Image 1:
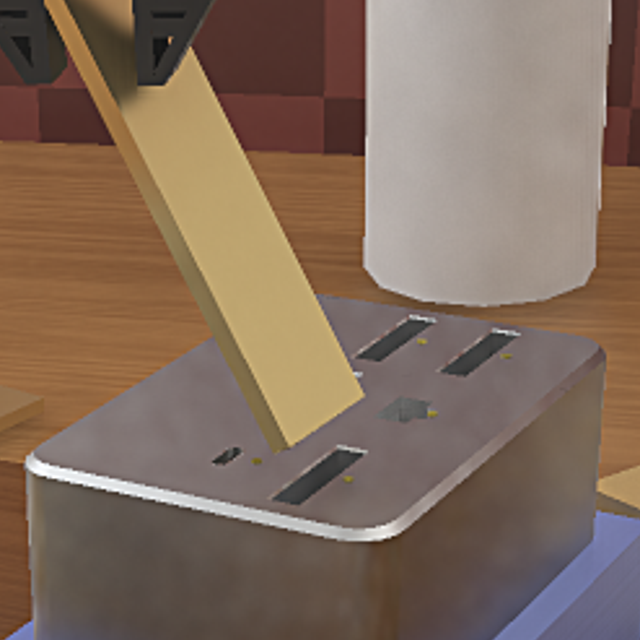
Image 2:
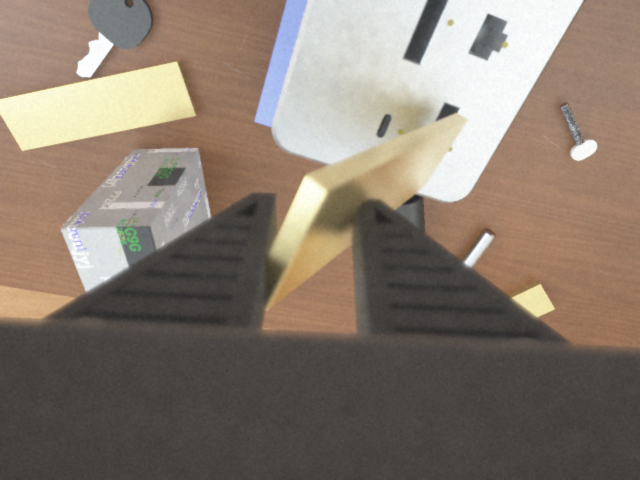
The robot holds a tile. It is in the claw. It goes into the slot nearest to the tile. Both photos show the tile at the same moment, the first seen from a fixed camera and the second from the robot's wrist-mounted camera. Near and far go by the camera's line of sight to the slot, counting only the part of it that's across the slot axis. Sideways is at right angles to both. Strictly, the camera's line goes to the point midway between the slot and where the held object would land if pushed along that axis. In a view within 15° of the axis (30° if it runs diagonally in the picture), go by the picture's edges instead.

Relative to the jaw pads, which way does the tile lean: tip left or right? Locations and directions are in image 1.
right

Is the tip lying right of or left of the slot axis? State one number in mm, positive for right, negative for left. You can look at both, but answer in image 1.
0.2

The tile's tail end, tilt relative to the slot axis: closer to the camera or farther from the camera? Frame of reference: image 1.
farther

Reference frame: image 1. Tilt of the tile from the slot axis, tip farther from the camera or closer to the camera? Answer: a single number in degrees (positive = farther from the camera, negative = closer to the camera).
-15

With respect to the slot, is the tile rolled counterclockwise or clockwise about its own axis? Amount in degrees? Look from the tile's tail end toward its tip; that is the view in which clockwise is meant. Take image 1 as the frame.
5° clockwise

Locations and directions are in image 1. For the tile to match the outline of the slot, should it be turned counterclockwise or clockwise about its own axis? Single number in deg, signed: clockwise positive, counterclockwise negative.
-5

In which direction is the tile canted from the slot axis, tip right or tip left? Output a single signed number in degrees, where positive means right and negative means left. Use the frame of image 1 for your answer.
27

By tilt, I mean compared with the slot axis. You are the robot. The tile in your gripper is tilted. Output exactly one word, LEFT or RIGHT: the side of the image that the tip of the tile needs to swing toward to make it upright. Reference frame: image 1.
LEFT

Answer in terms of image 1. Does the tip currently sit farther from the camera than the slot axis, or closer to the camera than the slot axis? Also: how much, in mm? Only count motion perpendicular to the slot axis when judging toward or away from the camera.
0.9 mm farther

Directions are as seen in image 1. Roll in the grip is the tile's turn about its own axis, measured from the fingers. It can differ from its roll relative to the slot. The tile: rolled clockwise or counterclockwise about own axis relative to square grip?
clockwise
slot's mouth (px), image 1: (318, 474)
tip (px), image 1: (320, 425)
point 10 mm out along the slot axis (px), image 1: (319, 423)
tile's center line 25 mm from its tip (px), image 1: (258, 302)
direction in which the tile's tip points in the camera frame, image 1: [0.47, 0.87, 0.16]
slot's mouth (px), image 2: (434, 143)
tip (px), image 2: (440, 150)
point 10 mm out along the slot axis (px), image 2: (440, 154)
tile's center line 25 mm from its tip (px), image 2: (417, 165)
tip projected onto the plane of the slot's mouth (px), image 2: (434, 140)
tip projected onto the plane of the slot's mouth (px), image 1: (319, 472)

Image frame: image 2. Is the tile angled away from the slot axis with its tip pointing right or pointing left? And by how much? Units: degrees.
17° right

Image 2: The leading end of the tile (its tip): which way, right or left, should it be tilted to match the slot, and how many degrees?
Left, 17°
